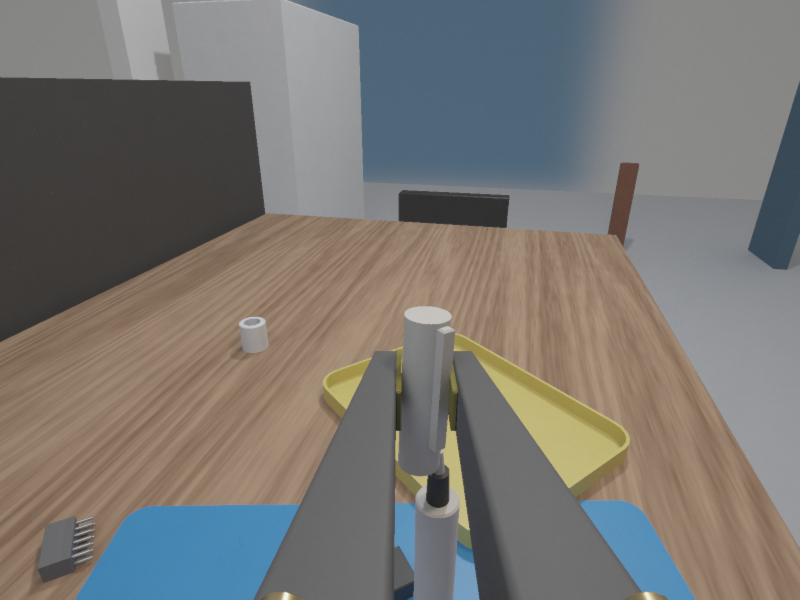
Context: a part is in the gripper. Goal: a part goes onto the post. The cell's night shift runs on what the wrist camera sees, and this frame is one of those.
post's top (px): [439, 451]
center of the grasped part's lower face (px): [418, 462]
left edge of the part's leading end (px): [397, 461]
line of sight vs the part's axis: 51°
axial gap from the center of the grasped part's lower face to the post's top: 2 mm
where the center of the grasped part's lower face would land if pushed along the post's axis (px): [418, 469]
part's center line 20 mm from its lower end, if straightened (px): [419, 400]
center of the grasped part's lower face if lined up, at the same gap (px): [439, 444]
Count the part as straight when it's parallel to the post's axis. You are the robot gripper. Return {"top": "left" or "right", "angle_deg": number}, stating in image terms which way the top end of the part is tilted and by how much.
{"top": "right", "angle_deg": 2}
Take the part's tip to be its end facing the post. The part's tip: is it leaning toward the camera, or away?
toward
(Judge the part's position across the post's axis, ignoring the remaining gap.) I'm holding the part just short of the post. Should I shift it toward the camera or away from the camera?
I should shift it away from the camera.
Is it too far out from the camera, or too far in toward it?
Too far in toward the camera, 7 mm.
